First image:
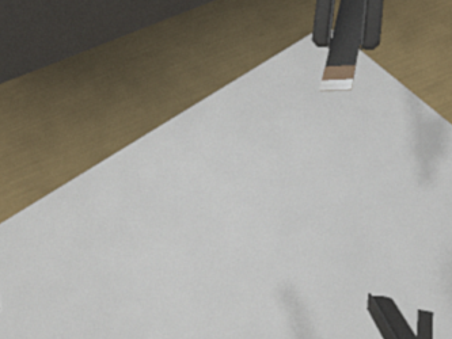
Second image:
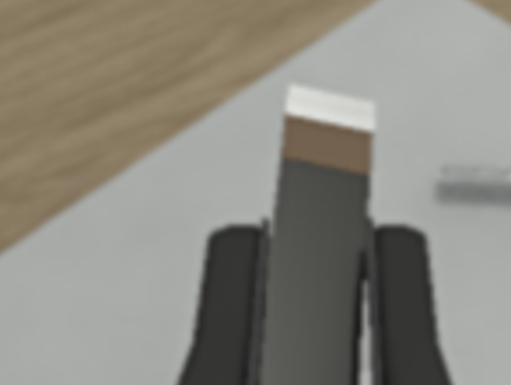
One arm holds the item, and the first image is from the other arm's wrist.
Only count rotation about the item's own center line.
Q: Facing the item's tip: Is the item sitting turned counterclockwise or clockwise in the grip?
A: counterclockwise
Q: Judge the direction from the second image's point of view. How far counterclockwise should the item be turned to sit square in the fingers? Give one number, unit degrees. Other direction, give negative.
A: 13.4
